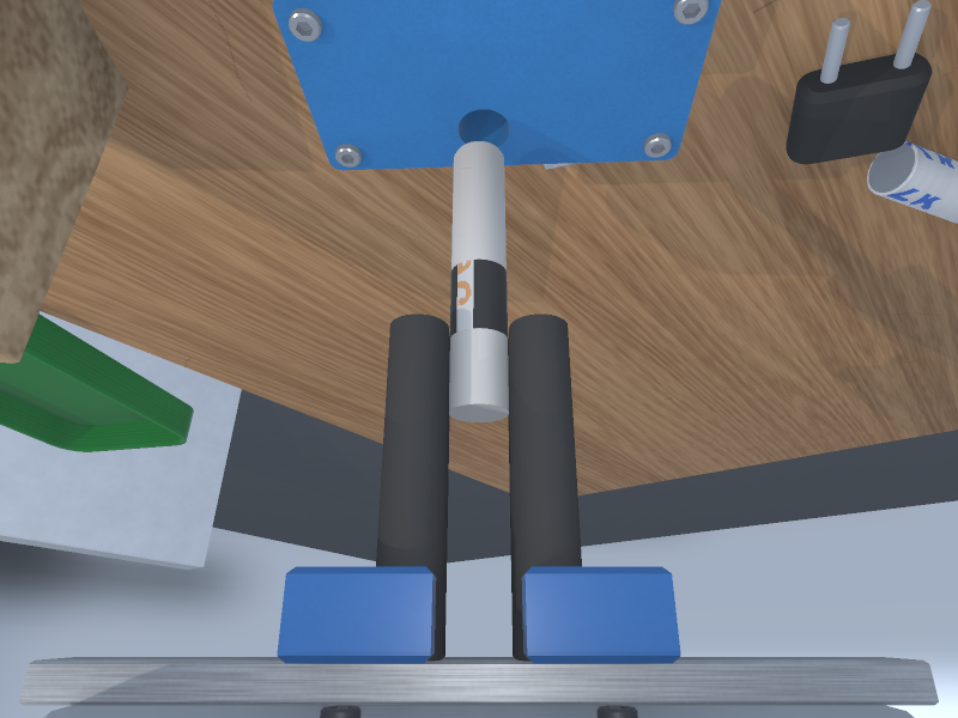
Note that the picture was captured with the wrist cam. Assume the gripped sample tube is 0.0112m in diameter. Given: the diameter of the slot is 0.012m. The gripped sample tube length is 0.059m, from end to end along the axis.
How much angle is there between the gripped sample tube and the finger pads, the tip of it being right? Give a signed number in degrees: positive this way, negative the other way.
0
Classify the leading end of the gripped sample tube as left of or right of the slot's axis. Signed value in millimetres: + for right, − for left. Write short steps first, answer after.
Tip at (478, 157), slot at (484, 130)
Gap along the axis ≈ 9.5 mm
Pushed straight in, it lands at (479, 125)
Its miss has a component of 4.3 px left
Scale that way ≈ 4.38 px/mm
Offset = 4.3 / 4.38 = 1.0 mm
=> -1.0
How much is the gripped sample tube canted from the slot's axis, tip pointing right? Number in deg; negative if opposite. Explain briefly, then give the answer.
Tip at (478, 157)
50 mm back along its center line: (478, 366)
If it were straight, that would be at (473, 357)
The difference has a component of 6.2 px right
At about 5.33 px/mm, that's 6.2 / 5.33 = 1.2 mm
Its back end leans asin(1.2 / 50) = 1° that way, so its tip points left
=> -1
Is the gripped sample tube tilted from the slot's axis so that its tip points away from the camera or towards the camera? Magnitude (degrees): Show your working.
If it were straight, the gripped sample tube would be seen about 45° from end-on
It's seen about 50° from end-on
Its back end leans 50 - 45 = 5° away from the camera, so its tip points towards the camera
=> Towards, 5 degrees
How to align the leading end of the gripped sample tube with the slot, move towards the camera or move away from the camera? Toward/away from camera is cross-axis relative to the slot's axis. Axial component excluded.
Away
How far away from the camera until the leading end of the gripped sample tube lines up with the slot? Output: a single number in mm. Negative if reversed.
1.2
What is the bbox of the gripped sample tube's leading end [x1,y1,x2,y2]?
[456, 141, 501, 171]
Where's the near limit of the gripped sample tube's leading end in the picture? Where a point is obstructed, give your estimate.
(479, 141)
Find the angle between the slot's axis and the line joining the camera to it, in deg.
43 degrees
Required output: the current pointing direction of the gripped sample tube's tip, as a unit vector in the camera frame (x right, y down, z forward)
[0.00, -0.92, 0.39]
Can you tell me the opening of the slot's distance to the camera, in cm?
15.5 cm
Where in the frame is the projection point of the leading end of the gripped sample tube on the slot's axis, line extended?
(483, 161)
